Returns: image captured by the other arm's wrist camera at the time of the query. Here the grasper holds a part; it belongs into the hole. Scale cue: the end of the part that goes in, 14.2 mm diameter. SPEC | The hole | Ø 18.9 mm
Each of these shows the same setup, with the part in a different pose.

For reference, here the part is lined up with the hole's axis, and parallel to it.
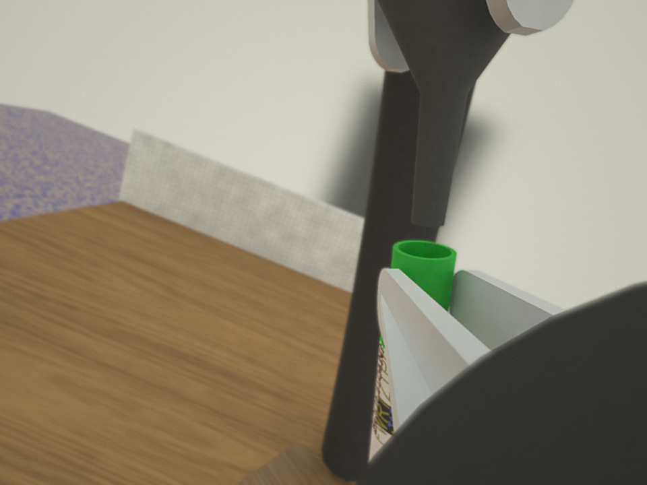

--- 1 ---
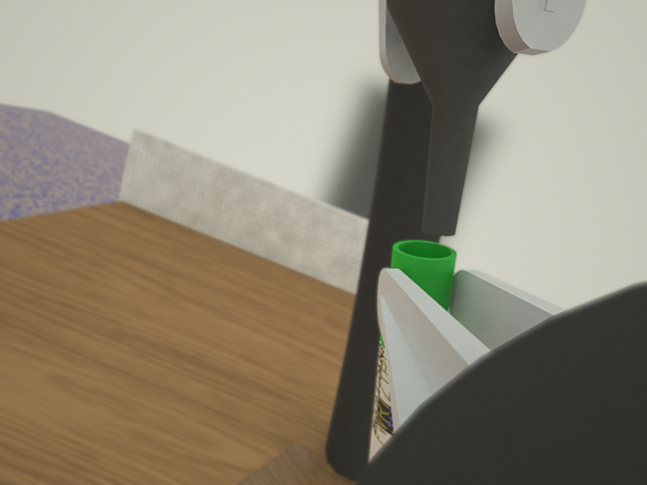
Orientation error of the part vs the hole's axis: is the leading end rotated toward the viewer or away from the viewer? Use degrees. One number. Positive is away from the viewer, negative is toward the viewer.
-3.6
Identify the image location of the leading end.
(438, 232)

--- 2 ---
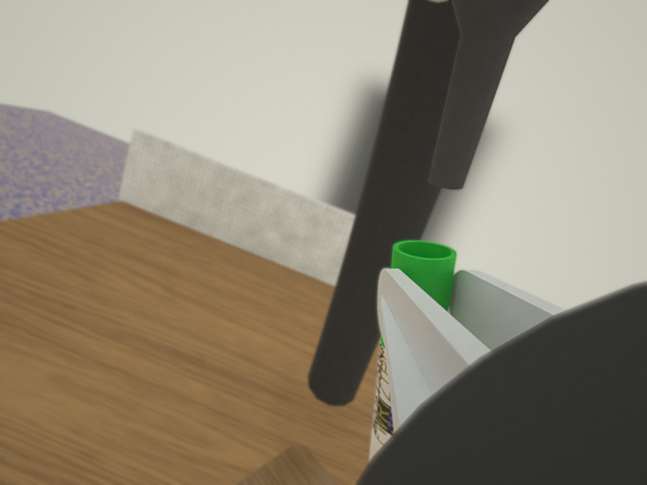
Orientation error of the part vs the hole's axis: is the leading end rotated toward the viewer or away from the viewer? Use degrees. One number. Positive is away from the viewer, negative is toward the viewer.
8.7
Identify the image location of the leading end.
(445, 184)

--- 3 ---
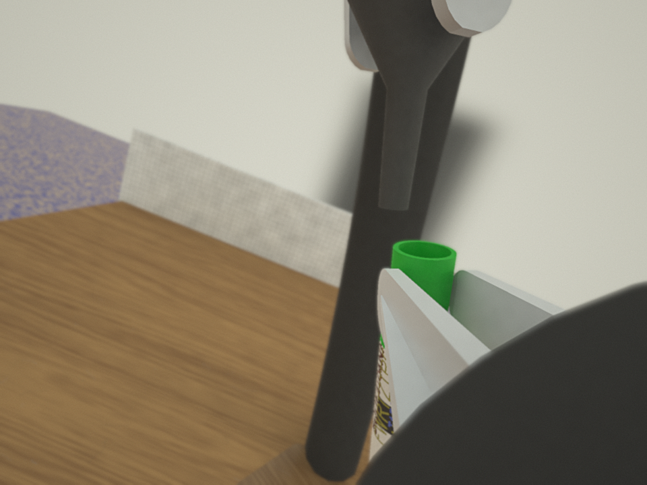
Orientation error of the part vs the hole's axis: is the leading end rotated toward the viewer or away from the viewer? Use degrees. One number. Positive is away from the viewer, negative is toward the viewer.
-2.1
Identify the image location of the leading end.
(393, 207)

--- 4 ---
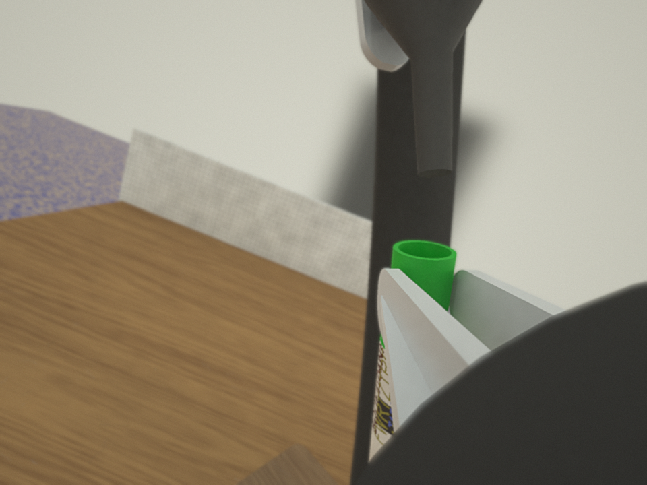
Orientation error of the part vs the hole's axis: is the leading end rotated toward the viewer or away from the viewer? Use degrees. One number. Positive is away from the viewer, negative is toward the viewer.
-19.0
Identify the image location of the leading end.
(434, 173)

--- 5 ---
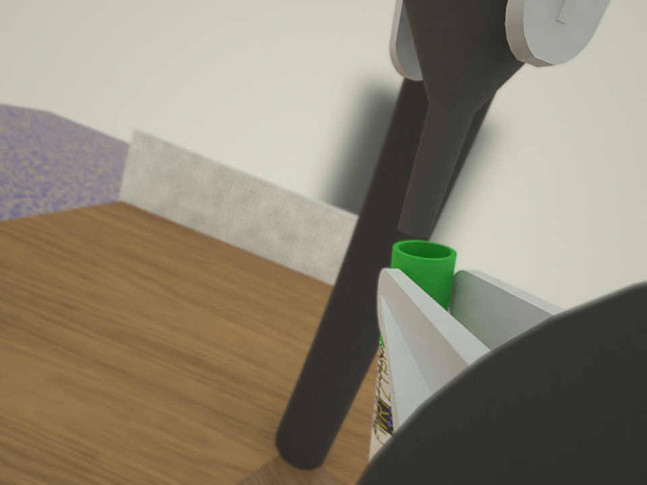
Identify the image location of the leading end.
(413, 232)

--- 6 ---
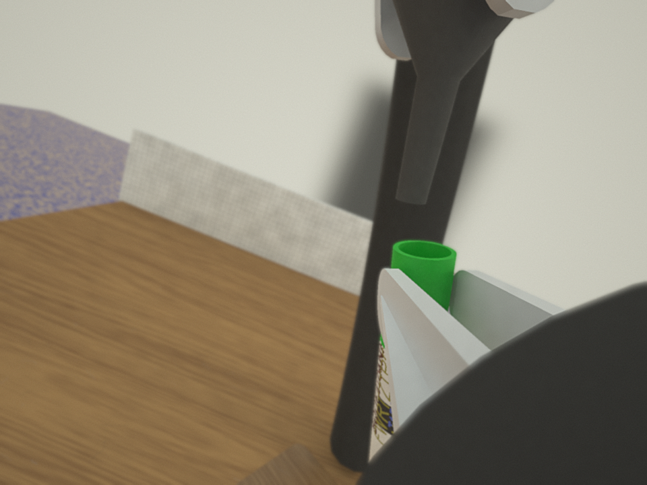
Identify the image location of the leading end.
(410, 200)

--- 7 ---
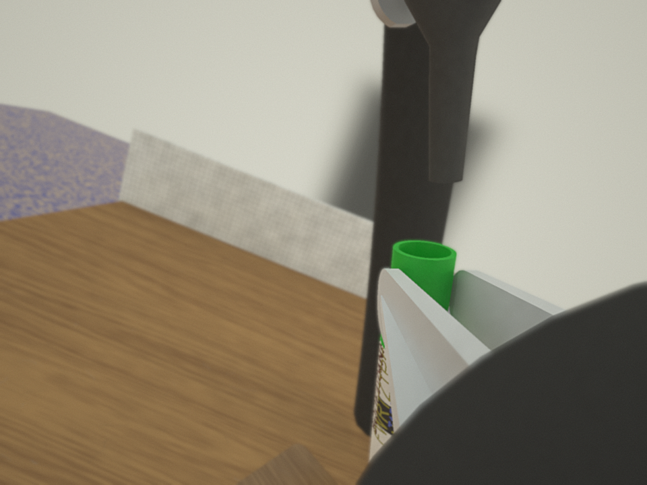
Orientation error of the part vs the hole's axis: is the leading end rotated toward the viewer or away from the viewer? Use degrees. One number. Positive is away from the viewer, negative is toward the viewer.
5.8
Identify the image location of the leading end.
(445, 179)
